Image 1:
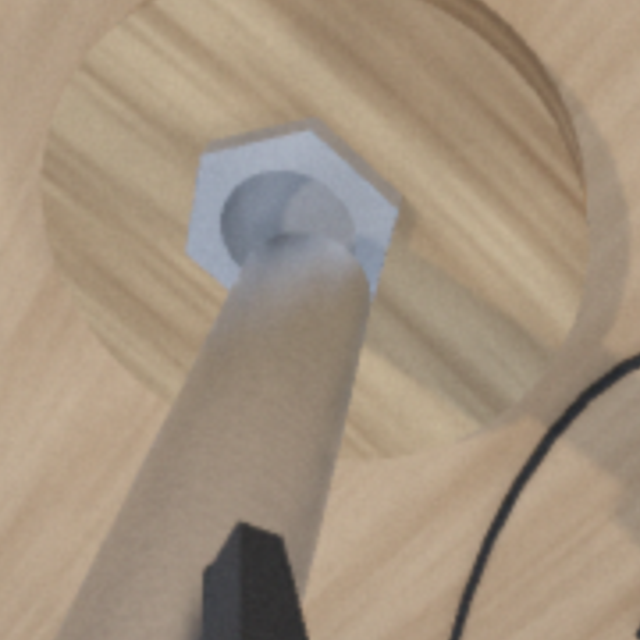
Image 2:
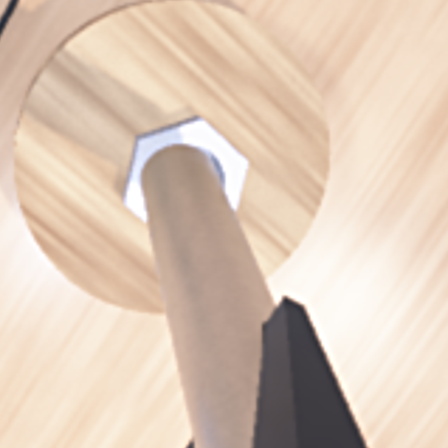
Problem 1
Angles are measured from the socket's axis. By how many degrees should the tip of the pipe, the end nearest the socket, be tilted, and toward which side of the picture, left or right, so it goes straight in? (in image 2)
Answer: 4° to the left

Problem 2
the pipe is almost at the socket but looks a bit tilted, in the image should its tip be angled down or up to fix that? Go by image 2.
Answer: its tip should be angled down.

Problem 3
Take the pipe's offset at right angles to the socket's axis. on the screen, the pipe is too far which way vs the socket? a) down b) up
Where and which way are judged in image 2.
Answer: b

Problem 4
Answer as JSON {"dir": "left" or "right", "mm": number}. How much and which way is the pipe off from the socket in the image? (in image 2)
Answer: {"dir": "left", "mm": 5.1}

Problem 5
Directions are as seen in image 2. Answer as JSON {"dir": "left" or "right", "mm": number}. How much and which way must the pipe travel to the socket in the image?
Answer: {"dir": "right", "mm": 5.1}

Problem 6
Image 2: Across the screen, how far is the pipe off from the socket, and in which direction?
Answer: 5.1 mm to the left
